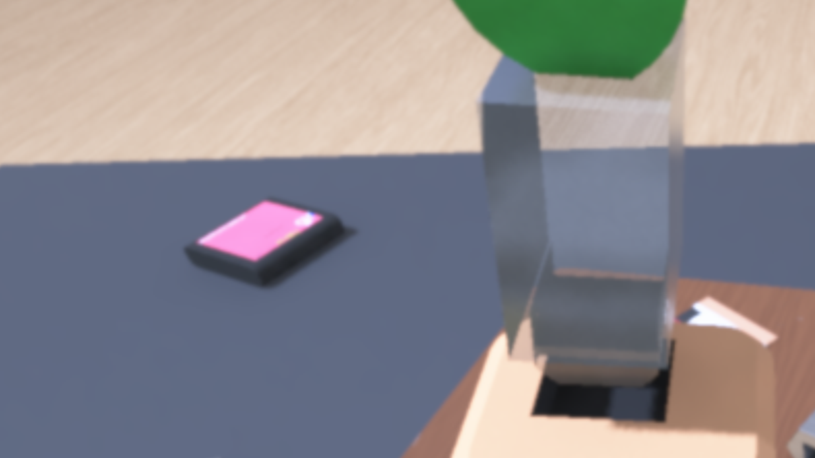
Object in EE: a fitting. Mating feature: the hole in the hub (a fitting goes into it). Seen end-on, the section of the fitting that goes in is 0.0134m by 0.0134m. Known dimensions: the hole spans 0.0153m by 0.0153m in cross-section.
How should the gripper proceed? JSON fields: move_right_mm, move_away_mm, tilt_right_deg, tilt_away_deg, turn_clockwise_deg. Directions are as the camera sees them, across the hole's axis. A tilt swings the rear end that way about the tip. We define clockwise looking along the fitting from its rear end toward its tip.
{"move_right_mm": 0.0, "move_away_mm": 0.0, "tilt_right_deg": 0, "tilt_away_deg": 0, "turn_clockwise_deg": 0}
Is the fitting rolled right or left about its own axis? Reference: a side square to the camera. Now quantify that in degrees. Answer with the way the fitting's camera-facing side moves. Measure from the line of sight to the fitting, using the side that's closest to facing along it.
9 degrees left
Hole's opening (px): (606, 375)
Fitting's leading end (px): (606, 358)
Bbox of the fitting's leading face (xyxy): [557, 331, 650, 387]
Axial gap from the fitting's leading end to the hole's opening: 0.003 m
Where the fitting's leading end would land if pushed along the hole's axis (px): (606, 375)
